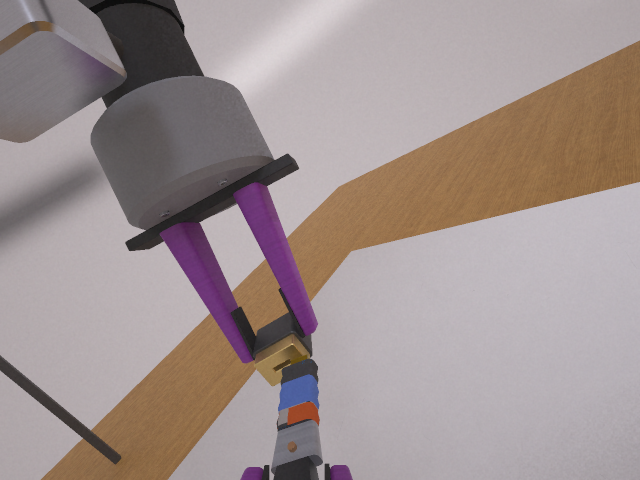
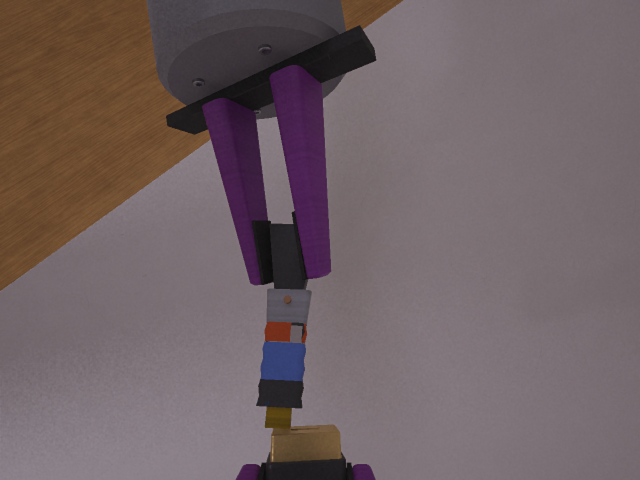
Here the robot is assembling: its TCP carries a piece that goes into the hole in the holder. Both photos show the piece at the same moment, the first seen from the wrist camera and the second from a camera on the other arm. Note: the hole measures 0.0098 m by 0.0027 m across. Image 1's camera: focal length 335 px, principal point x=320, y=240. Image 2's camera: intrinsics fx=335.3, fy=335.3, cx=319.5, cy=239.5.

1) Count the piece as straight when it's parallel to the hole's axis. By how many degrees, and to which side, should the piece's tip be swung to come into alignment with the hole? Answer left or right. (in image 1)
2.2 degrees, left
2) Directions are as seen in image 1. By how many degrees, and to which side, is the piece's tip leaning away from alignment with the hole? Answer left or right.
2.2 degrees, right
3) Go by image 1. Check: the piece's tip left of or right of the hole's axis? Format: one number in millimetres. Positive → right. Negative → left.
8.8
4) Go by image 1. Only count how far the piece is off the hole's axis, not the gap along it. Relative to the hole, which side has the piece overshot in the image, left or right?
Right
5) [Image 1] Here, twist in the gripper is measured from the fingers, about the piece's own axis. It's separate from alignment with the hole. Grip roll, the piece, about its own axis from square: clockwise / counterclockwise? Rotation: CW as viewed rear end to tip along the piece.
counterclockwise
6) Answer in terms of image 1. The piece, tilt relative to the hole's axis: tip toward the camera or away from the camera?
toward
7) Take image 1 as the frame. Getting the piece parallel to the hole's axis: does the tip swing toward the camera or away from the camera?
away
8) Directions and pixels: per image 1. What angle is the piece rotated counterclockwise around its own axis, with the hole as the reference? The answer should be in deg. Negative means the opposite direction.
-6.8
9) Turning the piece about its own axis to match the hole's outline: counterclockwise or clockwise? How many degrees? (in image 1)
counterclockwise, 6.8°
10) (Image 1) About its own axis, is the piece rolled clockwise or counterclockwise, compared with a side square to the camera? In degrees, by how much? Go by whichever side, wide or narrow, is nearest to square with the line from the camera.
counterclockwise, 27.5°
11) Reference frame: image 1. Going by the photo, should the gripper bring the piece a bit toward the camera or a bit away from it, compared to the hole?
A bit away from the camera, 4.9 mm.
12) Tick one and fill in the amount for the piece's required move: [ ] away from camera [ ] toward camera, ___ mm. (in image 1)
Away from camera, 4.9 mm
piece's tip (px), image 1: x=300, y=358
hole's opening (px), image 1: x=282, y=366
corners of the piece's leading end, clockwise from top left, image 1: x=291, y=360, x=307, y=354, x=309, y=357, x=293, y=362
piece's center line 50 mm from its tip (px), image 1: x=296, y=461
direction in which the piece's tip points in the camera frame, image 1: [-0.03, -0.43, 0.90]
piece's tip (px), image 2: x=277, y=428
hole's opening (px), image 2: x=305, y=429
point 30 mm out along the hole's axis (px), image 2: x=304, y=343
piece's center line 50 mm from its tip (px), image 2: x=289, y=295
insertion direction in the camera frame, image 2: [0.03, 0.93, -0.36]
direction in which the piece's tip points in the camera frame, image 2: [-0.05, 0.91, -0.41]
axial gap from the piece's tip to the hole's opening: 0.5 mm
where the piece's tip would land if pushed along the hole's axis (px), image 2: x=277, y=429
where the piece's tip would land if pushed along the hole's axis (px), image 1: x=300, y=357
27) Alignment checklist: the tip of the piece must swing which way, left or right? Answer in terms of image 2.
right
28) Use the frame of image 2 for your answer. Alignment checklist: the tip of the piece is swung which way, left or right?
left
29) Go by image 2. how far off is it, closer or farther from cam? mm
farther, 0.9 mm
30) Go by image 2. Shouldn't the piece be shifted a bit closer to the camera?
Yes
